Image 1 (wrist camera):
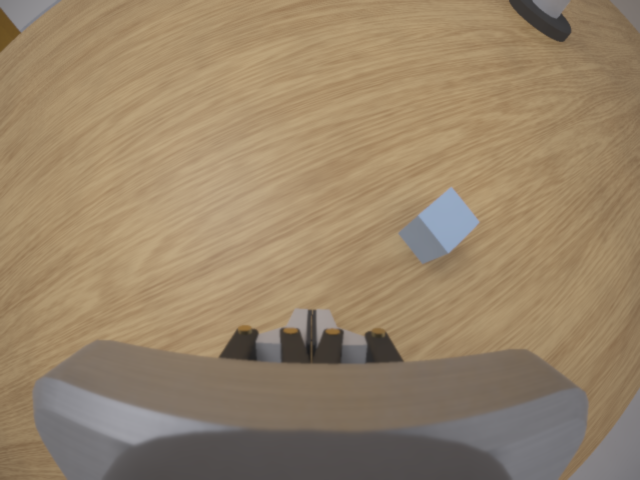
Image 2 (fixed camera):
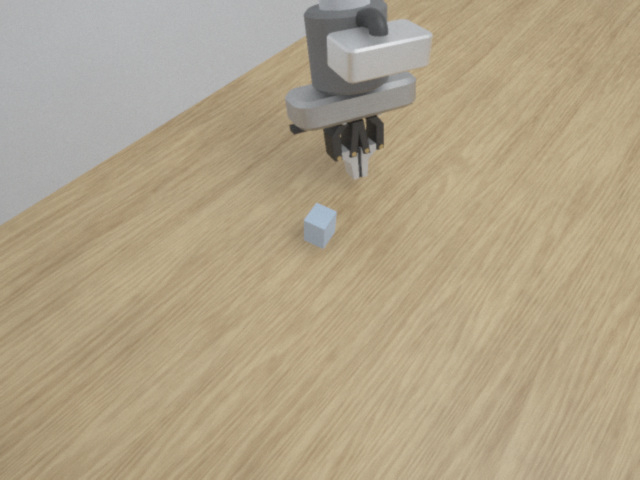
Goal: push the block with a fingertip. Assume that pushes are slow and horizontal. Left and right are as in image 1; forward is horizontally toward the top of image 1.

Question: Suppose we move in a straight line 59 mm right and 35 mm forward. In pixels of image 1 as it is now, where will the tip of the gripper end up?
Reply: [437, 250]

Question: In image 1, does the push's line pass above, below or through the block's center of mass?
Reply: Below it

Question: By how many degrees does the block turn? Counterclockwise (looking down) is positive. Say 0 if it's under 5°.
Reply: 51

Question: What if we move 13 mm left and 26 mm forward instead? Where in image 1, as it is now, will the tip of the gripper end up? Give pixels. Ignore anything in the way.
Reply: [282, 269]

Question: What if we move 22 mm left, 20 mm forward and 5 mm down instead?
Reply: [263, 283]

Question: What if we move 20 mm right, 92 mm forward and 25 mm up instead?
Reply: [360, 108]
